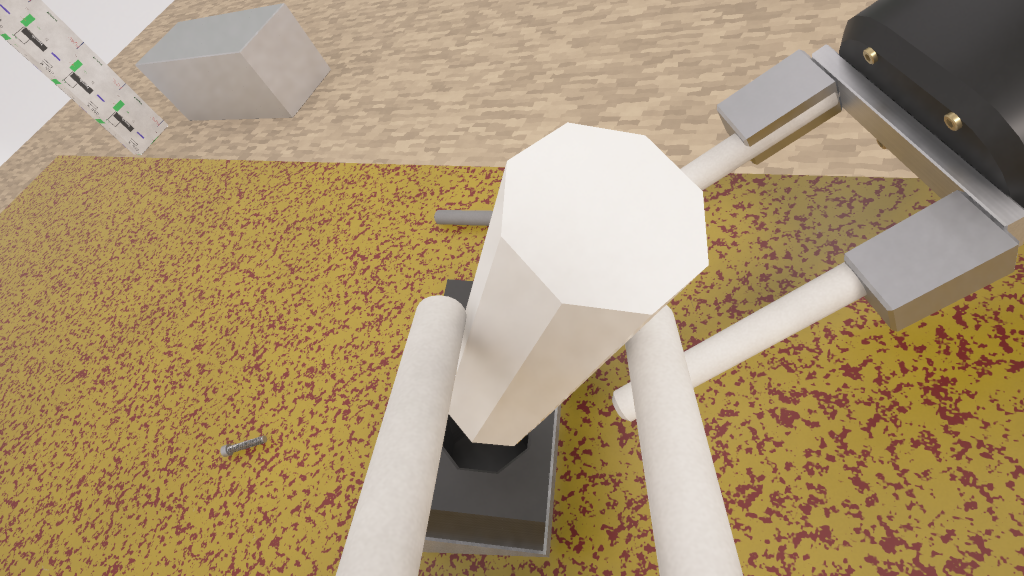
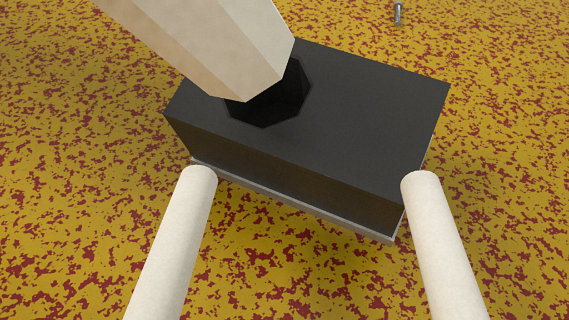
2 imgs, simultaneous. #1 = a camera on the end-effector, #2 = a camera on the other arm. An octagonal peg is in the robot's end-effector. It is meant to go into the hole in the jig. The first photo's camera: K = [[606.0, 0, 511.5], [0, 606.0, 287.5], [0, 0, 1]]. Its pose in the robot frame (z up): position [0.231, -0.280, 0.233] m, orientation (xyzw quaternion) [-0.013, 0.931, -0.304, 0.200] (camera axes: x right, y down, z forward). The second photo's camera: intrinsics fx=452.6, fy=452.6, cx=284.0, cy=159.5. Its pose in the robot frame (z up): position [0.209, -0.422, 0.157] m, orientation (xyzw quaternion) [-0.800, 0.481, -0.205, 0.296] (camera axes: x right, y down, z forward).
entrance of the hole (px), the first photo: (484, 424)
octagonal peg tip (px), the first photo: (496, 393)
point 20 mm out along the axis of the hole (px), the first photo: (481, 400)
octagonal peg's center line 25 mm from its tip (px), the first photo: (509, 372)
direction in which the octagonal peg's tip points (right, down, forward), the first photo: [-0.17, 0.40, 0.90]
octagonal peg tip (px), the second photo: (243, 52)
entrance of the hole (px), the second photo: (264, 86)
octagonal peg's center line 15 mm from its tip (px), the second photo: (220, 26)
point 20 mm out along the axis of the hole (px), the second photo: (255, 52)
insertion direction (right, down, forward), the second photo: [0.11, 0.40, 0.91]
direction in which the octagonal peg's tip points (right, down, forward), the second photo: [0.35, 0.26, 0.90]
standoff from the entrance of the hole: 2.70 cm
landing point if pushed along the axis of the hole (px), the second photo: (257, 98)
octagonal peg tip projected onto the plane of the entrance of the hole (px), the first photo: (499, 427)
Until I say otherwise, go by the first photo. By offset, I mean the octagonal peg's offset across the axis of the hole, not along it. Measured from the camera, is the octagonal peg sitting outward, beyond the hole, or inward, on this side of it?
Inward
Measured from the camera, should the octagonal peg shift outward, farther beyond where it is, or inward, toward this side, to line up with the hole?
Outward
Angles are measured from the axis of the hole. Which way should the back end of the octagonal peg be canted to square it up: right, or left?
It should be canted left.
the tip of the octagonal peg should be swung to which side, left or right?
right
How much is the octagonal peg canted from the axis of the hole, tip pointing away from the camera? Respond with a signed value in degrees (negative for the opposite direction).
13
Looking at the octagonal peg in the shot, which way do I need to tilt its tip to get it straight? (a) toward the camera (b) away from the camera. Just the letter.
a
